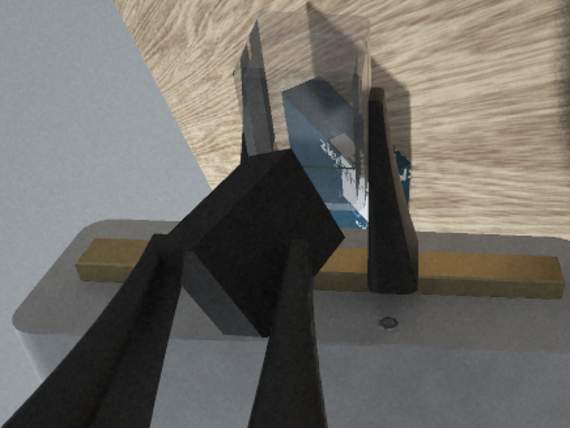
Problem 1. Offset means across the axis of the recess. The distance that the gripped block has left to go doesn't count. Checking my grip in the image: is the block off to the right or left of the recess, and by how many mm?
Right, 1 mm
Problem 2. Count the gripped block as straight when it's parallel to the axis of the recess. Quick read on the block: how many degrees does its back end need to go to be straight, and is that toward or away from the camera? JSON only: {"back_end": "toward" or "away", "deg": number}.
{"back_end": "toward", "deg": 11}
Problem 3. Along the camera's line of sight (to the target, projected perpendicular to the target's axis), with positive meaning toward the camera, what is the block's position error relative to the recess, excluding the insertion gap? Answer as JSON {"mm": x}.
{"mm": -3}
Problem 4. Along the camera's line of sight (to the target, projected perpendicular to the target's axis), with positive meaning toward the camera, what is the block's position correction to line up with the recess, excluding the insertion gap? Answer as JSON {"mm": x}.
{"mm": 3}
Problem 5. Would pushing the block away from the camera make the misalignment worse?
Yes
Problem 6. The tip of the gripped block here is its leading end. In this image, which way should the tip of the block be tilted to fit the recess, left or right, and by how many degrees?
Left, 23 degrees
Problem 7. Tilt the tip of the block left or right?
Left
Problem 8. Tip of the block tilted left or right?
Right
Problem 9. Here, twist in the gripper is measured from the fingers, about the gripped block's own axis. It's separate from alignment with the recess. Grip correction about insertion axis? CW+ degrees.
+29°
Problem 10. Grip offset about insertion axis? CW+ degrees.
-29°
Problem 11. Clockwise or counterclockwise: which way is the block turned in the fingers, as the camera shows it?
counterclockwise
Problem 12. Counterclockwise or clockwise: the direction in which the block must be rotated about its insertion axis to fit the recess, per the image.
clockwise
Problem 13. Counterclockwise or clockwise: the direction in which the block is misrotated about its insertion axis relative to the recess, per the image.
counterclockwise
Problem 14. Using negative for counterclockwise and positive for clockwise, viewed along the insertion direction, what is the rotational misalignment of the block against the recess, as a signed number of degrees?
-28°
